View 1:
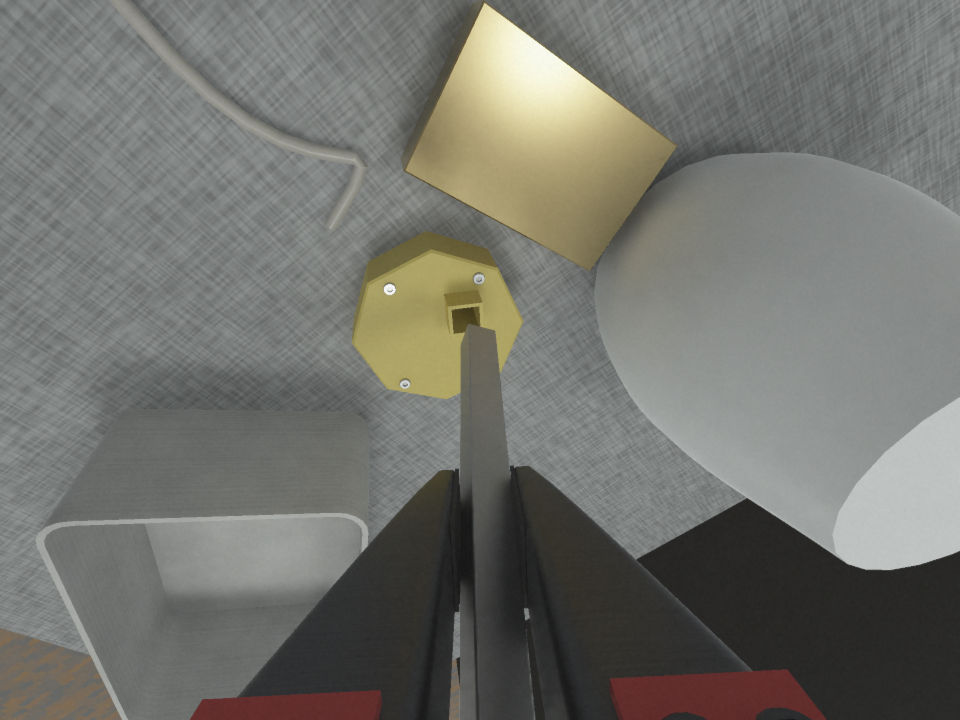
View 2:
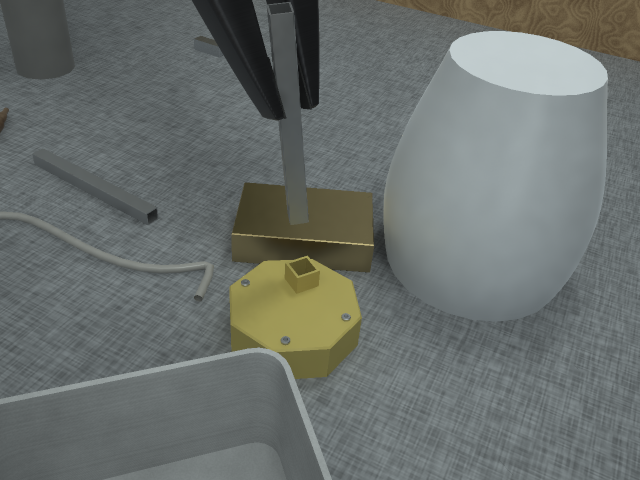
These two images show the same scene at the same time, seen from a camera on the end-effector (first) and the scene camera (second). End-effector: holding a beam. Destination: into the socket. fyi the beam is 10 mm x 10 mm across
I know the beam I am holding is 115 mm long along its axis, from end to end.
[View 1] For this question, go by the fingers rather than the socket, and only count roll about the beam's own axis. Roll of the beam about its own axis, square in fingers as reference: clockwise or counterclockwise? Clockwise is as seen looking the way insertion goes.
clockwise
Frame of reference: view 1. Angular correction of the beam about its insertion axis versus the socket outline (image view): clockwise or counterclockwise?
counterclockwise
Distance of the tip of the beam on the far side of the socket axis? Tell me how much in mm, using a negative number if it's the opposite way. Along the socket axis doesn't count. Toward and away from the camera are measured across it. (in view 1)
-7.9
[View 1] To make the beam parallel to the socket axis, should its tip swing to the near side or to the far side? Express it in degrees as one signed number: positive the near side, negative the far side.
-0.5
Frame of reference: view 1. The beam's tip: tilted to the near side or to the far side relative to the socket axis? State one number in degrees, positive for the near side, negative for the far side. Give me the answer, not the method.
0.5
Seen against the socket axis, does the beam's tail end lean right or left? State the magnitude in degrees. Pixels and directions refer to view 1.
8.7 deg left
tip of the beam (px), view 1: x=477, y=338
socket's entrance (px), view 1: x=466, y=320
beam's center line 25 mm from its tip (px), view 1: x=480, y=384
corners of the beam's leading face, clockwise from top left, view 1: x=468, y=323, x=496, y=330, x=487, y=353, x=459, y=346
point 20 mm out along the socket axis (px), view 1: x=474, y=346
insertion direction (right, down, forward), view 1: [-0.18, -0.55, 0.82]
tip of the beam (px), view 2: x=298, y=217
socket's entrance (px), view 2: x=302, y=266
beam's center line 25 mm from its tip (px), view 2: x=295, y=181
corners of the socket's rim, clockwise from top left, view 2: x=288, y=263, x=306, y=257, x=316, y=269, x=298, y=275
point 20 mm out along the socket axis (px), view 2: x=304, y=238
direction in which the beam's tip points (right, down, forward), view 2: [0.03, 0.71, 0.70]
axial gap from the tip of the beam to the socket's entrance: 28.2 mm
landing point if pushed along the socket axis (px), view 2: x=295, y=257
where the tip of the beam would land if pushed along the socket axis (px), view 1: x=465, y=302
